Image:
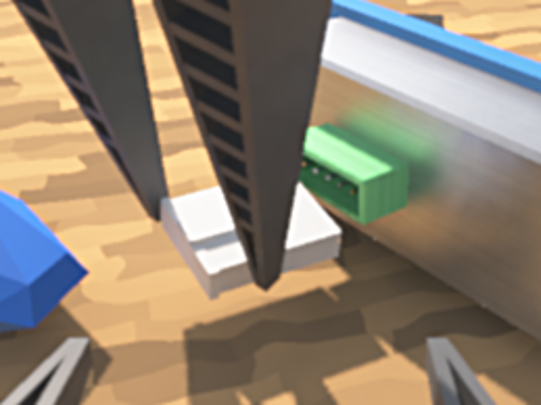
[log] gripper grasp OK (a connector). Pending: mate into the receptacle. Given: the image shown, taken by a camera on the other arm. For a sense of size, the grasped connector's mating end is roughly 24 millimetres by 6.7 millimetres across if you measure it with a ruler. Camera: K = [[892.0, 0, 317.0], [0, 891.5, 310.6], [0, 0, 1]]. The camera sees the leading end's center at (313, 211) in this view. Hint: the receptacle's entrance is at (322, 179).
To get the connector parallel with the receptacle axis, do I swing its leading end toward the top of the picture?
yes
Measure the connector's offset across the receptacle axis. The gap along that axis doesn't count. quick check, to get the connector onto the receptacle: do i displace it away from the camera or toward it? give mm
toward the camera, 3 mm
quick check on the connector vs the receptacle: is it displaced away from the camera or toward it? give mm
away from the camera, 3 mm
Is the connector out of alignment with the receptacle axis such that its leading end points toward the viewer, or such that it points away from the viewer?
toward
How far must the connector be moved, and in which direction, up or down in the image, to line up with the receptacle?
6 mm up
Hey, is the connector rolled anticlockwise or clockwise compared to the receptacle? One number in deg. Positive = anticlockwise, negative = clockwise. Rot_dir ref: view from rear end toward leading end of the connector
-10
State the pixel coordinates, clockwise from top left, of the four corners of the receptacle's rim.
(287, 144), (359, 185), (358, 217), (288, 175)
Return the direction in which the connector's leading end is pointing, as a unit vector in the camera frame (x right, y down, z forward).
[0.87, -0.30, 0.38]
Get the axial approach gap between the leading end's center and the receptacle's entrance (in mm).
3 mm
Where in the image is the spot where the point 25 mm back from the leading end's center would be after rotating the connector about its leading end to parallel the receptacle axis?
(214, 249)
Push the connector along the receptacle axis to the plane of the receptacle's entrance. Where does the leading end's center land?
(323, 206)
